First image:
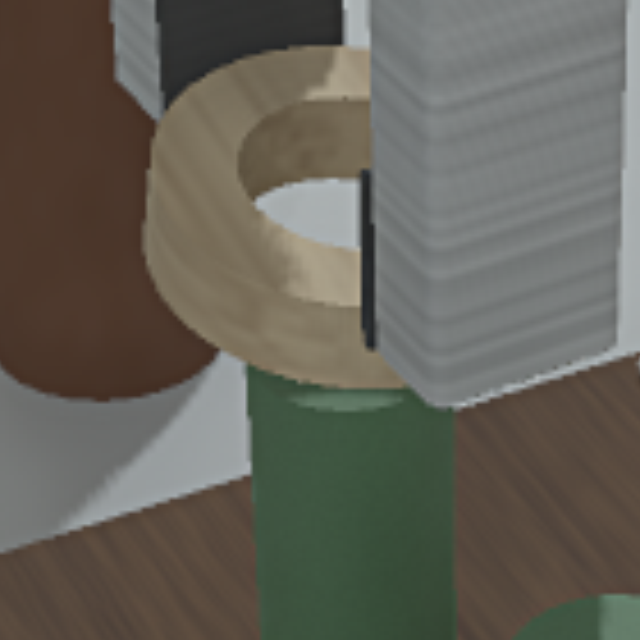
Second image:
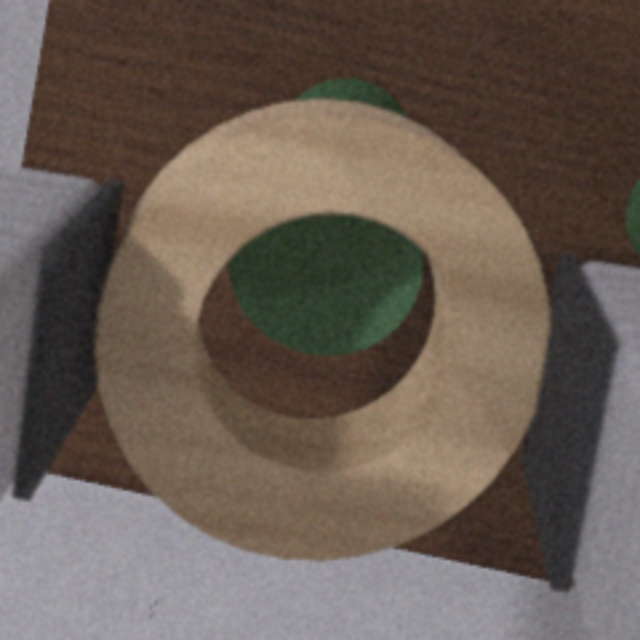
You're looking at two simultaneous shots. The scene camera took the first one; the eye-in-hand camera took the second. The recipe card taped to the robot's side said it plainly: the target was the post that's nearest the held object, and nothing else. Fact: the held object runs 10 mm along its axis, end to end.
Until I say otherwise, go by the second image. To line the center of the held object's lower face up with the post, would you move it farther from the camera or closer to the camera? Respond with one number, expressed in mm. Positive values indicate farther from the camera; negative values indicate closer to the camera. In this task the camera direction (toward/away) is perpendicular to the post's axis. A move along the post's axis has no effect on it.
0.0

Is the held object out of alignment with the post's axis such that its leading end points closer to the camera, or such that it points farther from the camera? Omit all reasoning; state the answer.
farther

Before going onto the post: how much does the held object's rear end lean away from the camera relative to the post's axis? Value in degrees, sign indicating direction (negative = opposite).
-4

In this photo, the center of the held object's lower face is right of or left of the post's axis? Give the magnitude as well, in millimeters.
0.0 mm

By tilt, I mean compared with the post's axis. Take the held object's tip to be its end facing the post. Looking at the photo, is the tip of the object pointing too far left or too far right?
It's pointing too far left.
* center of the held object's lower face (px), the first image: [346, 254]
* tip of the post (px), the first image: [349, 347]
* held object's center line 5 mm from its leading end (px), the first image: [352, 211]
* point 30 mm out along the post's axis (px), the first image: [340, 67]
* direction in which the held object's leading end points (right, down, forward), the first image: [-0.12, 0.72, 0.69]
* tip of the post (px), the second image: [325, 262]
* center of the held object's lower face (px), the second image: [317, 302]
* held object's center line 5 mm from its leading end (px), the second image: [323, 322]
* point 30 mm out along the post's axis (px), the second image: [298, 408]
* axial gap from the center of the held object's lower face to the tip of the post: 10.4 mm
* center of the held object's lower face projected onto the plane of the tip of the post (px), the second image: [325, 262]
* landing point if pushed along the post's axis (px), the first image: [349, 347]
